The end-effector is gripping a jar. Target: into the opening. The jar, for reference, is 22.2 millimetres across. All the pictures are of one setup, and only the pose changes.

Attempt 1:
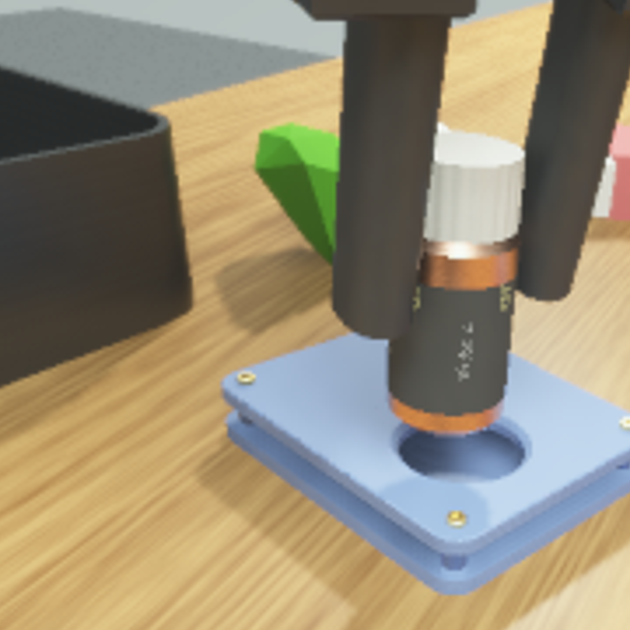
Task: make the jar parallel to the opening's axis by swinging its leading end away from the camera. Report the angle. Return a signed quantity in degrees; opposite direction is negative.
1
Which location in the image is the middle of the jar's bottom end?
[445, 411]
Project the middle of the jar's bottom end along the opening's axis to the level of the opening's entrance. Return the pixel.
[443, 459]

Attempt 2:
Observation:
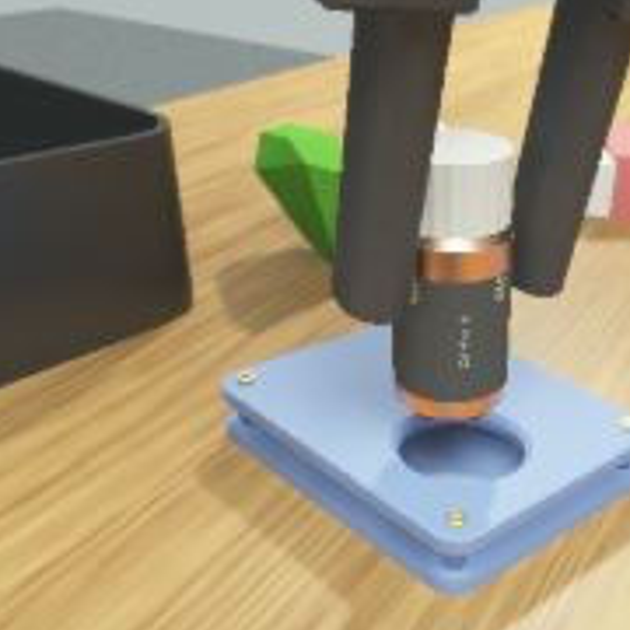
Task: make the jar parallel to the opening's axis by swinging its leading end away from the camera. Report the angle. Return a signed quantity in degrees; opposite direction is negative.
-1
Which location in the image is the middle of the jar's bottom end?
[450, 397]
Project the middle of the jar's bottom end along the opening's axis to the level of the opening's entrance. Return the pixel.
[448, 439]
